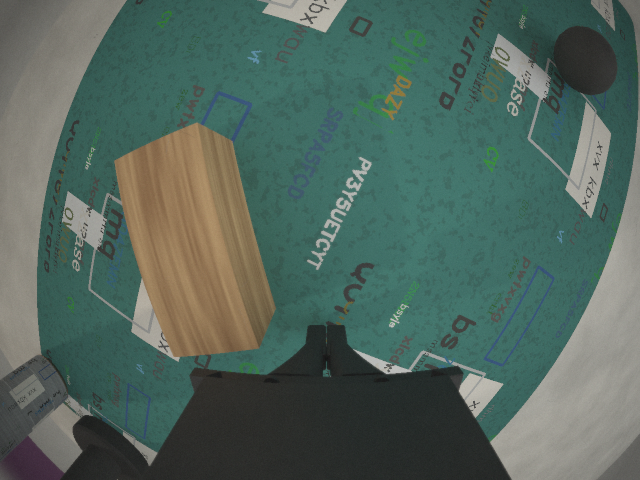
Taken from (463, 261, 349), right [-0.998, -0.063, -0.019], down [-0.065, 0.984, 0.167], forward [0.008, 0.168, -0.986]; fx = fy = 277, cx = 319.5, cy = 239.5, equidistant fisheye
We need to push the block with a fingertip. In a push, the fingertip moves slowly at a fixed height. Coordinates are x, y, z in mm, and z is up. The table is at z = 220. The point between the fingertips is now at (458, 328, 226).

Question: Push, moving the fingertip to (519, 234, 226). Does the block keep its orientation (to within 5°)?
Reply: No.

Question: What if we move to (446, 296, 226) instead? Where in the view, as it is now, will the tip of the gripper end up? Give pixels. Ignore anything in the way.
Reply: (356, 273)
